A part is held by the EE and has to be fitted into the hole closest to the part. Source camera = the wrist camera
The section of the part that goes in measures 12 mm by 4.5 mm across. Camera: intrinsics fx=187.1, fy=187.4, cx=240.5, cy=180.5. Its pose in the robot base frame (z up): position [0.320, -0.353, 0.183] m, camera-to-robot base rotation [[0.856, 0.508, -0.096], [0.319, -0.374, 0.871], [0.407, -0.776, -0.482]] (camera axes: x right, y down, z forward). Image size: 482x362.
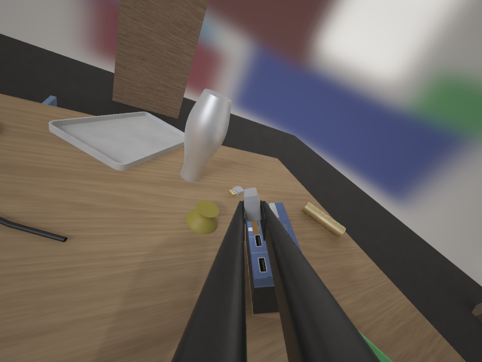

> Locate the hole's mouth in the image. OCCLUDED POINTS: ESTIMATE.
(262, 264)
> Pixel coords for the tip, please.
(256, 229)
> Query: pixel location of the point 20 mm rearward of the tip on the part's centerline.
(252, 205)
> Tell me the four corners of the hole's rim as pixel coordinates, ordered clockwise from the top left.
(258, 258), (264, 257), (266, 271), (260, 271)
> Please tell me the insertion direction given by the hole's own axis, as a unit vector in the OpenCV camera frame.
[0.03, 0.83, 0.55]
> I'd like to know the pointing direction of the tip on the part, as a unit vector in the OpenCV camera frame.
[0.16, 0.91, 0.37]
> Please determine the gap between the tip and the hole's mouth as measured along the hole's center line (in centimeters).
4.11
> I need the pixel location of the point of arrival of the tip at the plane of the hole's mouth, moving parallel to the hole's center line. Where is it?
(255, 262)
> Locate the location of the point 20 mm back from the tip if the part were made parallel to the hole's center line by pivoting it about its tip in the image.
(256, 208)
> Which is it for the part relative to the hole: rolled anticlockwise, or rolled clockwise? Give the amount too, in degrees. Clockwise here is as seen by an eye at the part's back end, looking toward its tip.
3° clockwise
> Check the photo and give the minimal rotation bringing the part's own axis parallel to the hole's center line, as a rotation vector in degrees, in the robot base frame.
[7, 10, 5]
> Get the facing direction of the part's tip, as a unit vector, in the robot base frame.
[0.56, 0.03, -0.83]
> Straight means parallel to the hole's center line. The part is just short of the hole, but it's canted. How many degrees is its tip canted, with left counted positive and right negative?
-9°
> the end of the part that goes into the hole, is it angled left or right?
right
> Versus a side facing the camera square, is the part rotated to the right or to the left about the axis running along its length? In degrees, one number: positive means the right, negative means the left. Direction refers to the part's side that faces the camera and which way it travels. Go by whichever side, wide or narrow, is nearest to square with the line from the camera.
-2
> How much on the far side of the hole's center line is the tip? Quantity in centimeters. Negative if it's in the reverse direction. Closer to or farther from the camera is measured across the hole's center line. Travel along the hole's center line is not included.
0.11
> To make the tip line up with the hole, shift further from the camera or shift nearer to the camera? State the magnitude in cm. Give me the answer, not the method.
0.11 cm nearer
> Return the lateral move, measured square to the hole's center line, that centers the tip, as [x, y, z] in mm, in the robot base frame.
[5.5, 0.2, 2.5]
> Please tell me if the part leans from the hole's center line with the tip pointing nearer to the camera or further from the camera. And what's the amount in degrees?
10° nearer
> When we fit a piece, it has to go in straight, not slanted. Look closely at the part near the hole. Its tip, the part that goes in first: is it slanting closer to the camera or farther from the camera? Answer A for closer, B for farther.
A
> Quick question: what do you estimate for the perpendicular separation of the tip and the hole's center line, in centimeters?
0.60
